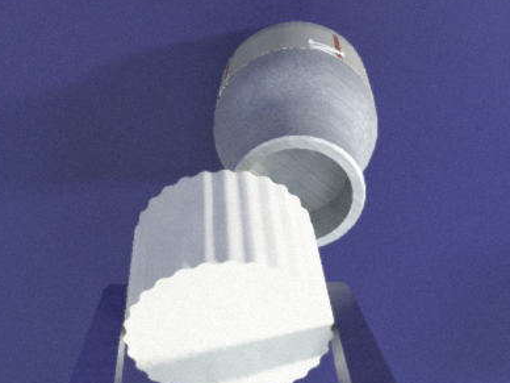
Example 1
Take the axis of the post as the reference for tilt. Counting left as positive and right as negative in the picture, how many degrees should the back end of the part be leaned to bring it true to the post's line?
7°
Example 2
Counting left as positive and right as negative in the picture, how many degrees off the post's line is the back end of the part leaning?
-7°
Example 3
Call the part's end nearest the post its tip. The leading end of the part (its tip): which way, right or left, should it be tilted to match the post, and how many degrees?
Right, 7°
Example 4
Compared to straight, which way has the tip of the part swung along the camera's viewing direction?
Toward the camera
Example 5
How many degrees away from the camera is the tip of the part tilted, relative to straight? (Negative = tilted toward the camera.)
-5°
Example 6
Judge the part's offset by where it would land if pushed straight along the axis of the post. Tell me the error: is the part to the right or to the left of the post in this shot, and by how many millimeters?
To the left, 16 millimeters
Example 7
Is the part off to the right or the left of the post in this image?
The left
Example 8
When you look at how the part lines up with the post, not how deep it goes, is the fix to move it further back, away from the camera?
No
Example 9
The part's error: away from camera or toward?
Away from the camera.
